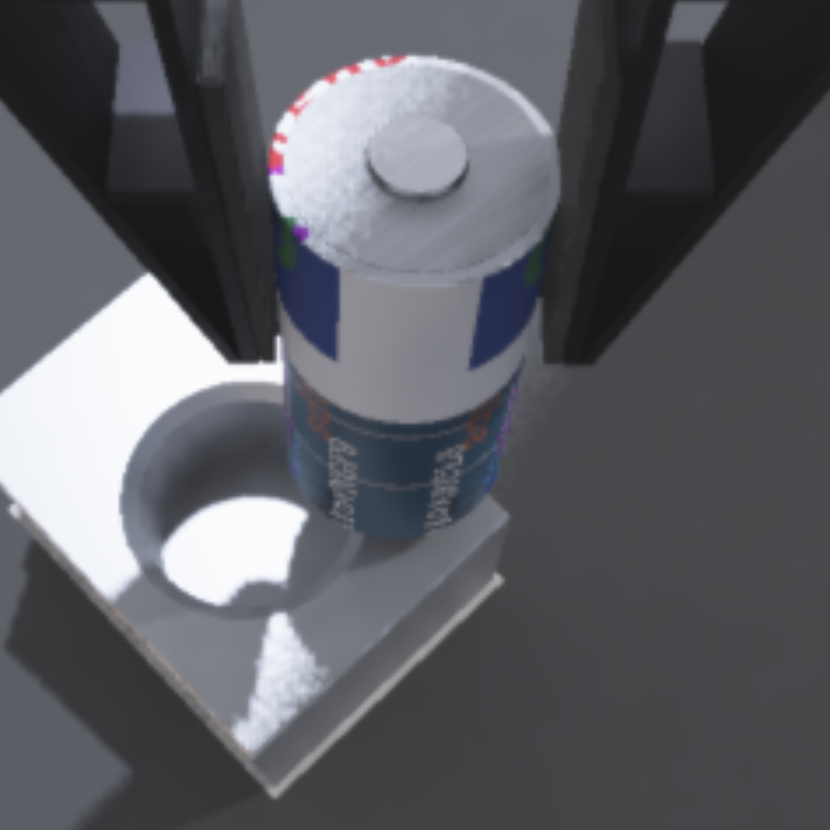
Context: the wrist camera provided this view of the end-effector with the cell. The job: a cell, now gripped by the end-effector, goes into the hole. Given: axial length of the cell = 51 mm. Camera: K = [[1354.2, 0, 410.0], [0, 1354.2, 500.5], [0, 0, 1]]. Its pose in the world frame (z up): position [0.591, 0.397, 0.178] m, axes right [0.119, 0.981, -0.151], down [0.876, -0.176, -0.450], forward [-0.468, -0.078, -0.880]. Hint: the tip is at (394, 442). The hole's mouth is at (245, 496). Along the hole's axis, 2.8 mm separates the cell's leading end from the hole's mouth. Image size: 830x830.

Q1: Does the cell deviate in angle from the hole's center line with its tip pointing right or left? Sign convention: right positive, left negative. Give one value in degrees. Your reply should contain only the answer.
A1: -4

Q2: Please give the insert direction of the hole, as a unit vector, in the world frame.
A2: [-0.18, -0.14, -0.97]

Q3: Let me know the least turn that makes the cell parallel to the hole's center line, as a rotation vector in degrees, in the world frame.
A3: [3, 9, -2]

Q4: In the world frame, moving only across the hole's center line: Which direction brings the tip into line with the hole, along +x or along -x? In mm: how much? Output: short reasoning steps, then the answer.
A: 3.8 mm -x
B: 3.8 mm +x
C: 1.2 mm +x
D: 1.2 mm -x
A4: Move right ≈ -18.8 mm, along [-0.06, 0.99, -0.13]
Move farther from the camera ≈ -2.7 mm, along [-0.98, -0.03, 0.19]
x: -18.8 × -0.06 + -2.7 × -0.98 = 3.8 mm
Answer: B

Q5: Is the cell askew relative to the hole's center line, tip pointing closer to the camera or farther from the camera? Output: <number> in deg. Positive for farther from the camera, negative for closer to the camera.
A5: -9

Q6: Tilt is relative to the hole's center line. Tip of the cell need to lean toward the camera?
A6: No

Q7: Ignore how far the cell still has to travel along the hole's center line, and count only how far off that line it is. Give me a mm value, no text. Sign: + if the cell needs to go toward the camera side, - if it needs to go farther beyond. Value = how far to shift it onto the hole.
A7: 2.7

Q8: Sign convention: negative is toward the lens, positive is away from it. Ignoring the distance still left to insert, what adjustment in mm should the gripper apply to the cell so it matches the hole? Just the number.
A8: -2.7

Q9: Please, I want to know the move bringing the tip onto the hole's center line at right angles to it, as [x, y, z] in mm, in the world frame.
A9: [3.7, -18.5, 1.9]

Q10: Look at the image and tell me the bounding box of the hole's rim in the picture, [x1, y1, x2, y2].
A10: [136, 395, 354, 602]

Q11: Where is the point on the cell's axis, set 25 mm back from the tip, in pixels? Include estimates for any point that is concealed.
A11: (404, 324)

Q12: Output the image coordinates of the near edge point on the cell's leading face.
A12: (414, 538)

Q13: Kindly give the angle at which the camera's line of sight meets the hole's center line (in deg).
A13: 19

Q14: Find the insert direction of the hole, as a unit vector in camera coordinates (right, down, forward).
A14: [-0.01, 0.30, 0.95]

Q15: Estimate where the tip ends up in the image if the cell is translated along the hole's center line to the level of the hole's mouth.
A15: (394, 450)

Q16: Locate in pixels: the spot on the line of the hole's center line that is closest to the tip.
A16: (243, 489)
